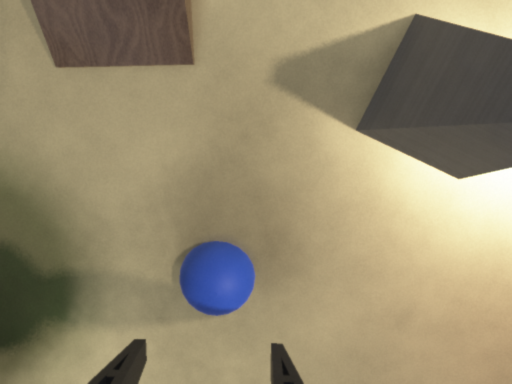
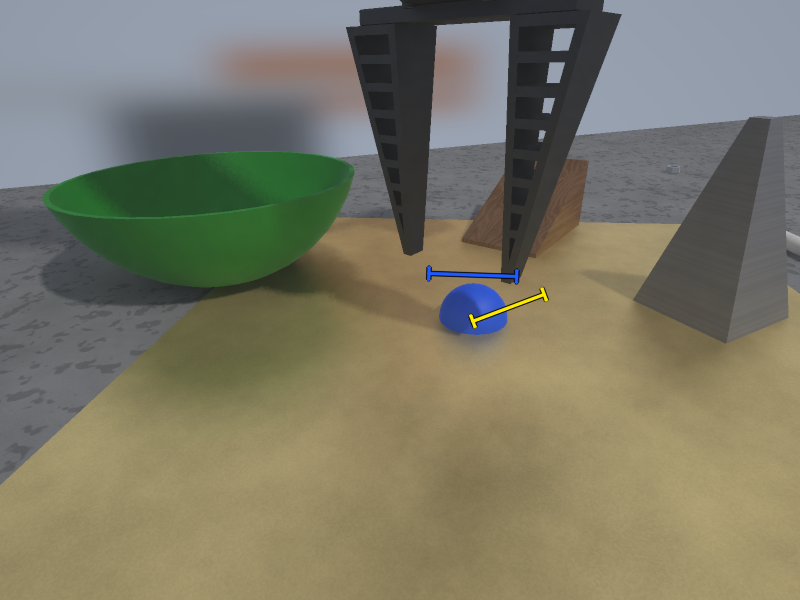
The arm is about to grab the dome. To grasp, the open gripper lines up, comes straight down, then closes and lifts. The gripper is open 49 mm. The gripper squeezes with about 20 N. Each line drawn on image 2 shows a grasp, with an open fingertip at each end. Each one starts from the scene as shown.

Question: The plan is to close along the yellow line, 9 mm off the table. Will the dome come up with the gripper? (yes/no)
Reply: no

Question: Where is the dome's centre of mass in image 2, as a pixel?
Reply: [473, 305]

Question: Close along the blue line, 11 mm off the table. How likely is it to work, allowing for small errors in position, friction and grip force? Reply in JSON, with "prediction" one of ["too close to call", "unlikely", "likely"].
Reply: {"prediction": "unlikely"}
